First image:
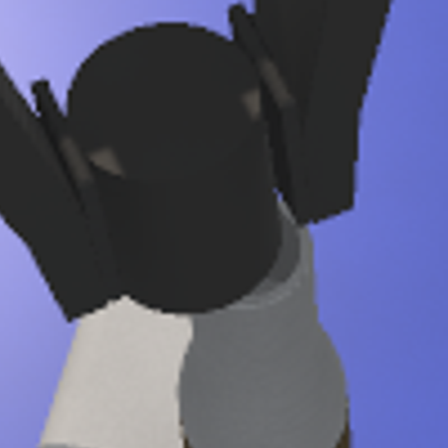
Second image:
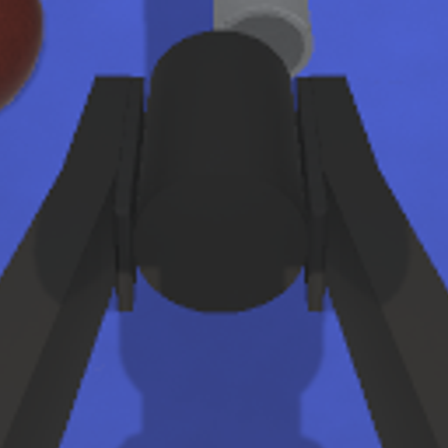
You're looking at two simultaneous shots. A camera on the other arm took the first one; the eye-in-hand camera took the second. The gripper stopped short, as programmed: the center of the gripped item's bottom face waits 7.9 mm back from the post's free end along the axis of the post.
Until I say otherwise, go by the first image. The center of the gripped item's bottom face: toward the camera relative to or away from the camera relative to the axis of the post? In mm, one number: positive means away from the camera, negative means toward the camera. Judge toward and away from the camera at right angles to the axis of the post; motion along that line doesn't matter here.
-2.2
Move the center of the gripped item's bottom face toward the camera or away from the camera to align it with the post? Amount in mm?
2.2 mm away
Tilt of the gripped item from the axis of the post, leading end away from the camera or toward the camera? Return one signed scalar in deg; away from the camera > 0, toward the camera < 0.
-5
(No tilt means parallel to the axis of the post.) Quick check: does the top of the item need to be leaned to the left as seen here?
No.
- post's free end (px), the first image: (247, 248)
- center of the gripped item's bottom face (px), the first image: (191, 238)
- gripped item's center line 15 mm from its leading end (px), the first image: (175, 161)
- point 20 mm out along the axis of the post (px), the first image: (237, 160)
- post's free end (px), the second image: (263, 48)
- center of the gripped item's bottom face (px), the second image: (220, 90)
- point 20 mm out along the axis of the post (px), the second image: (271, 158)
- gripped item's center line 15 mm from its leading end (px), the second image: (220, 171)
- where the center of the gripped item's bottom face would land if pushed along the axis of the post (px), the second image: (219, 50)
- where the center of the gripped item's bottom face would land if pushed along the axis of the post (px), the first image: (195, 272)
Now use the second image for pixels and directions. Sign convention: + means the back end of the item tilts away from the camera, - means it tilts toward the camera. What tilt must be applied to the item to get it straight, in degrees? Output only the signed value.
+5
